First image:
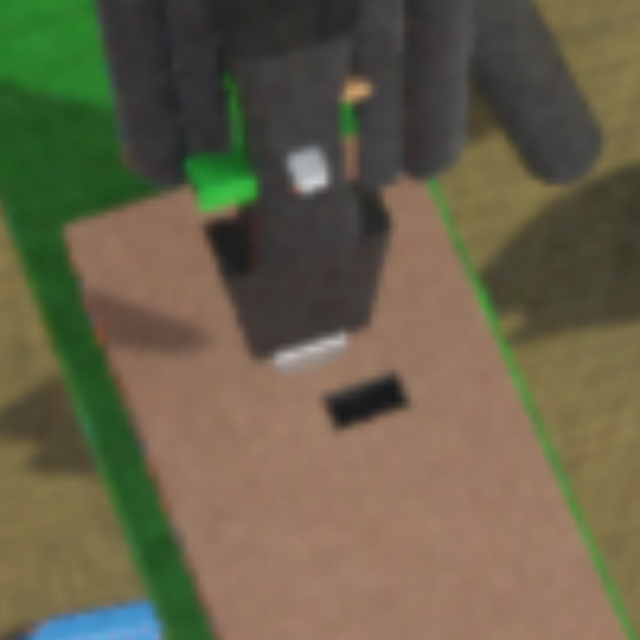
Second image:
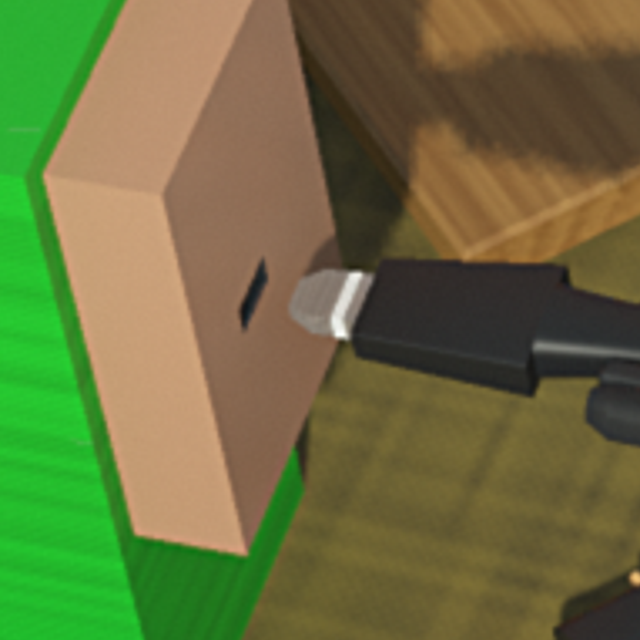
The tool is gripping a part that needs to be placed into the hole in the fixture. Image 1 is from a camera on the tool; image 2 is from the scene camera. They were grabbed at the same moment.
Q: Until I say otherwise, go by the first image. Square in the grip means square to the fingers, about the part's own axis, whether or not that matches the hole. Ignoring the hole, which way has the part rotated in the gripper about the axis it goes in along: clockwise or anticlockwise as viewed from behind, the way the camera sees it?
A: anticlockwise
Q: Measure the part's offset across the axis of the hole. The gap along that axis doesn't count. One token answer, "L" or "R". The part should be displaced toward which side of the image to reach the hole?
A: R
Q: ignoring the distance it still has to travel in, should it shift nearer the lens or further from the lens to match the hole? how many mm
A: nearer the lens, 2.3 mm
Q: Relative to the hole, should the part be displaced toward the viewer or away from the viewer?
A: Toward the viewer
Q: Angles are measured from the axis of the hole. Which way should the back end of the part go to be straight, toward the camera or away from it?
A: Away from the camera, by 3°.
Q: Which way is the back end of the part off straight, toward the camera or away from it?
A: Toward the camera, by 3°.
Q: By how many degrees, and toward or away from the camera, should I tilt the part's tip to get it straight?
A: 3 degrees, toward the camera.
